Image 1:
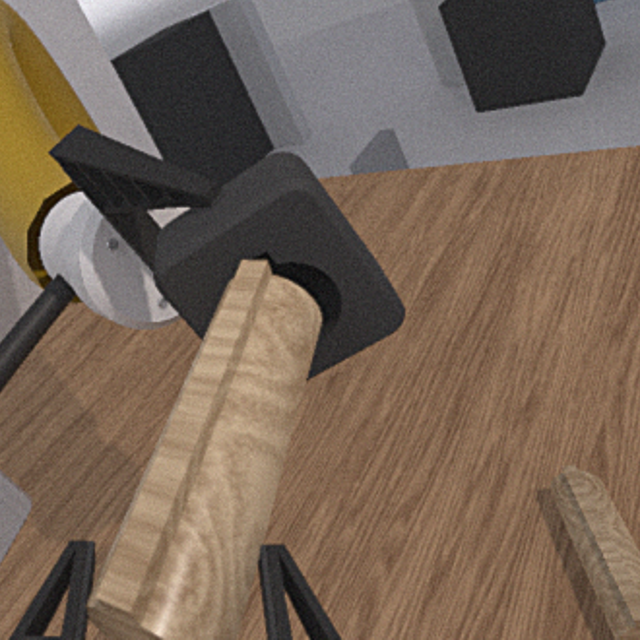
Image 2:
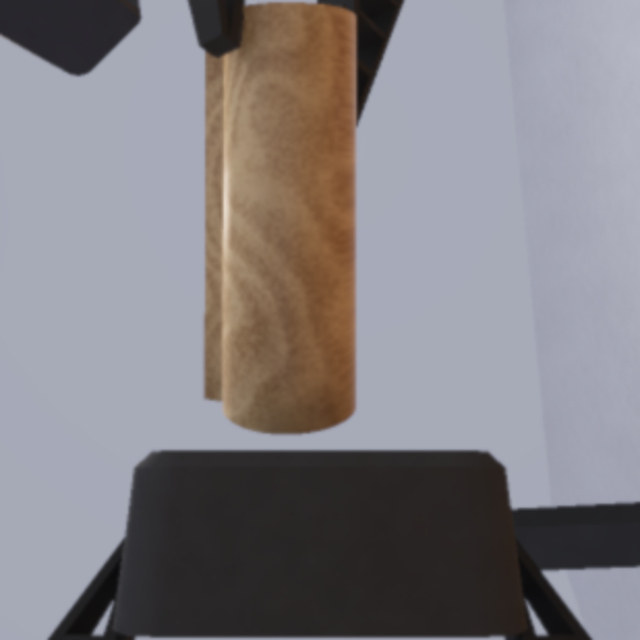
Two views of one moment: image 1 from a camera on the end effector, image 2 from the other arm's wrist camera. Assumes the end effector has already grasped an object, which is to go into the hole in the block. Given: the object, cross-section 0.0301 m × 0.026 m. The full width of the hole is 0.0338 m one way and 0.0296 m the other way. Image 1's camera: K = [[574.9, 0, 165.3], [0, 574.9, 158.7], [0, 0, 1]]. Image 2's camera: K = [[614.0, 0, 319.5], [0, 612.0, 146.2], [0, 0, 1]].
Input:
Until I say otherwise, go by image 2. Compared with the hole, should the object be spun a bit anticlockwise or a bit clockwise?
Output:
anticlockwise

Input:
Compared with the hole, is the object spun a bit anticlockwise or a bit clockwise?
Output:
clockwise

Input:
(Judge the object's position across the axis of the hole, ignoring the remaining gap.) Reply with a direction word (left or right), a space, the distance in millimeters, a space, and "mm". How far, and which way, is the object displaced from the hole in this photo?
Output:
left 8.8 mm

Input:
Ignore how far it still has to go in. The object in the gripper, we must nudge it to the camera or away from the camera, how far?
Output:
Away from the camera, 1.3 mm.

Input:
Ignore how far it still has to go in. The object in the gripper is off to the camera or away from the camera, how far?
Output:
To the camera, 1.3 mm.

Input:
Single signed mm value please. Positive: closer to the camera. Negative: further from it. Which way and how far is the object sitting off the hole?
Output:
1.3

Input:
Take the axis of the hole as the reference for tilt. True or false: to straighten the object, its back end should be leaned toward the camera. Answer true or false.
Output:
false
